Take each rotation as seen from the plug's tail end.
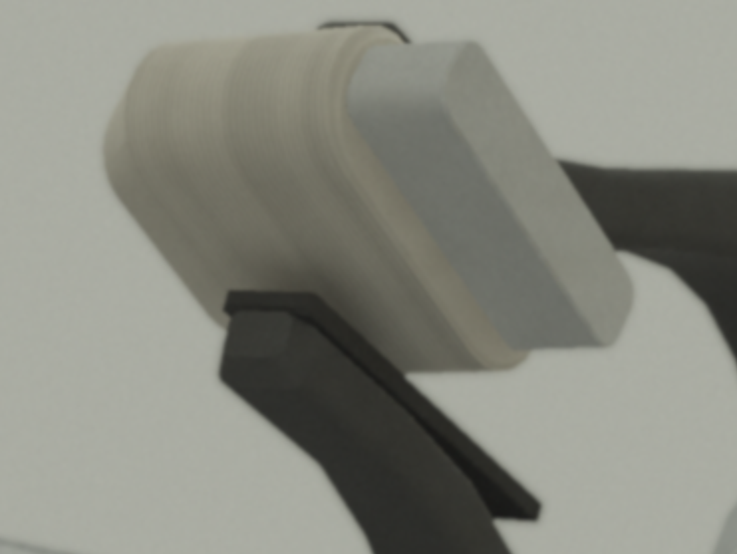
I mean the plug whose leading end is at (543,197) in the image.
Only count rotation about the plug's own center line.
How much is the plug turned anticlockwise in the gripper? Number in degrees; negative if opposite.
15
